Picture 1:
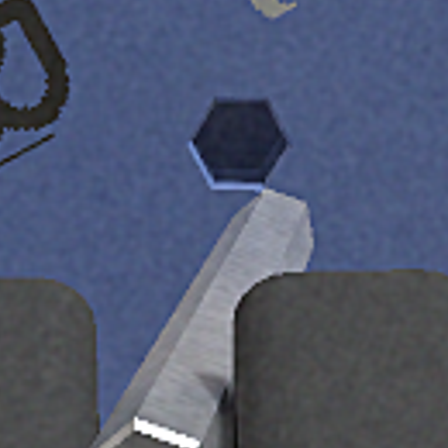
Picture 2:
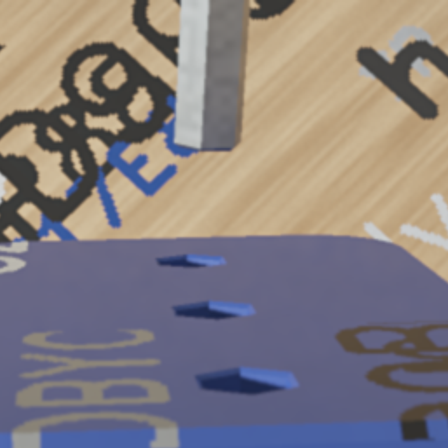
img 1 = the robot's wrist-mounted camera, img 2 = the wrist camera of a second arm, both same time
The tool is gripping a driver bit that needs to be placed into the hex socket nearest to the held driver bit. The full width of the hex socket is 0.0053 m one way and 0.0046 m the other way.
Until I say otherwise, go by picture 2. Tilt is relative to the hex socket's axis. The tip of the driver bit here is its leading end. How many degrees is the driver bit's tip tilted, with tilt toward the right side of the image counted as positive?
-4°

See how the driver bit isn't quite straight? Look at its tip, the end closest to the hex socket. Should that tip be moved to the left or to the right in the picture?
Right
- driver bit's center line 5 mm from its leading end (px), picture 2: (212, 65)
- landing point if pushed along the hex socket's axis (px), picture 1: (267, 194)
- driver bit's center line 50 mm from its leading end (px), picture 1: (190, 400)
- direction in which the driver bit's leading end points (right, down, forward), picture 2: [-0.05, 0.91, 0.40]

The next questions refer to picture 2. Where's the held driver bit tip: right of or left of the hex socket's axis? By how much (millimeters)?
0 mm

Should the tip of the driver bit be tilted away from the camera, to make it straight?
No

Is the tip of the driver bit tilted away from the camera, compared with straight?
Yes

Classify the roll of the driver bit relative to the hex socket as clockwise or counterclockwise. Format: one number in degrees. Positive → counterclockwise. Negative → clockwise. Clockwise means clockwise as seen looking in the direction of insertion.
-17

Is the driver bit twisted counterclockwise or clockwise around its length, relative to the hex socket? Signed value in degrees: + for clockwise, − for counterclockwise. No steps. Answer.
17
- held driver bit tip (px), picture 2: (207, 146)
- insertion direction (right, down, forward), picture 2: [0.02, 0.95, 0.30]
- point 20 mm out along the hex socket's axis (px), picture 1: (251, 213)
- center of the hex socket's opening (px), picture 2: (213, 310)
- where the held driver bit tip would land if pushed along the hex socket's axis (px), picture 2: (208, 300)
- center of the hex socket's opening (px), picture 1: (240, 143)

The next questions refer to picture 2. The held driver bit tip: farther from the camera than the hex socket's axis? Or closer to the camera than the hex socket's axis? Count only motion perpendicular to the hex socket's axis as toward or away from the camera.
farther
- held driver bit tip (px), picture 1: (274, 229)

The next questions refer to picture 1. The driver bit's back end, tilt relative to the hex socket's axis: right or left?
left

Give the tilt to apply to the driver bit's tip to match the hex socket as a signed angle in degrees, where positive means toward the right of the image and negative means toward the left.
-6°

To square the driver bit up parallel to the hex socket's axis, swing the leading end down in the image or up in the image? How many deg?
up, 4°

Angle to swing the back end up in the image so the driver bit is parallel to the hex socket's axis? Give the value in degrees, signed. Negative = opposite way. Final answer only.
-4

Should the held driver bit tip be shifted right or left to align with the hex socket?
left

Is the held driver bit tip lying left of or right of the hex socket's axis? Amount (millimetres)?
right, 2 mm
